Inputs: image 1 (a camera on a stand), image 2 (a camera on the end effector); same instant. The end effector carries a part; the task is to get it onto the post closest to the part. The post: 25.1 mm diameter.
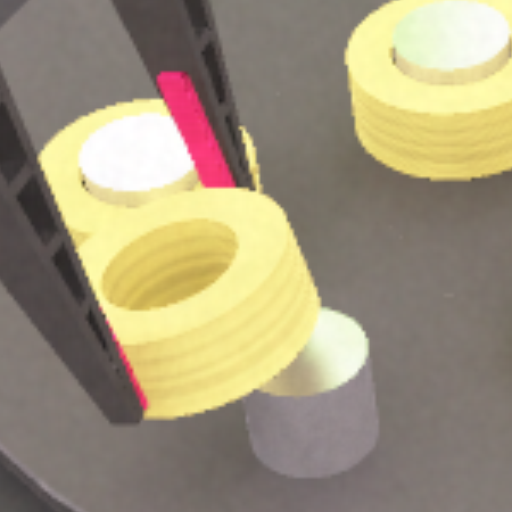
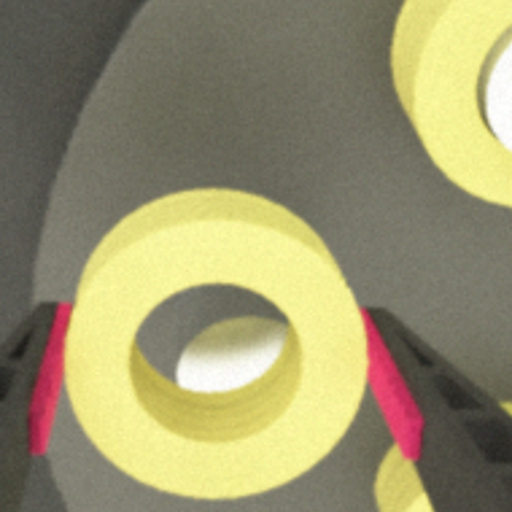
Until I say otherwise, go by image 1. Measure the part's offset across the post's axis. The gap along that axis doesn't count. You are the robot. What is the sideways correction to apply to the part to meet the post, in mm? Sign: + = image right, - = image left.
+17 mm
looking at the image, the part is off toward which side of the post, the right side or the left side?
the left side
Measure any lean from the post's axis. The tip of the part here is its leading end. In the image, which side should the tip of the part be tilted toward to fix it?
Left
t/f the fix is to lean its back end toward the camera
true
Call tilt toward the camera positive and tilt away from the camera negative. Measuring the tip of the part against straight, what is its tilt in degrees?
+7°
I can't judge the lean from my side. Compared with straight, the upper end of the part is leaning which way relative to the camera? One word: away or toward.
away
